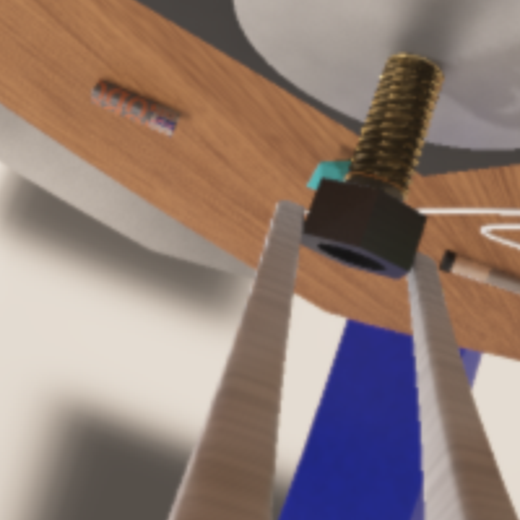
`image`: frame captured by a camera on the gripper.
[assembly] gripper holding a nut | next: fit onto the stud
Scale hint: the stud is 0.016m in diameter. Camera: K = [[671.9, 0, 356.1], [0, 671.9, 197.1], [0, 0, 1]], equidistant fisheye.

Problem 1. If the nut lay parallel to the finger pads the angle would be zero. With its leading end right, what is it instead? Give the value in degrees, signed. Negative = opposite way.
0

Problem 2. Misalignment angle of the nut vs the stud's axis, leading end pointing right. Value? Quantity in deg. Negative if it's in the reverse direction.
+1
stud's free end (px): (375, 190)
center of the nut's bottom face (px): (370, 203)
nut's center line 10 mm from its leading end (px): (356, 243)
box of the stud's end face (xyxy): [346, 176, 404, 203]
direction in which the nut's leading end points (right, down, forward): [0.33, -0.91, 0.26]
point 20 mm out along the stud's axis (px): (348, 269)
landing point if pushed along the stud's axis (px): (375, 190)
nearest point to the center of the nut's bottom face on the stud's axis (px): (370, 203)
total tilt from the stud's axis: 2°
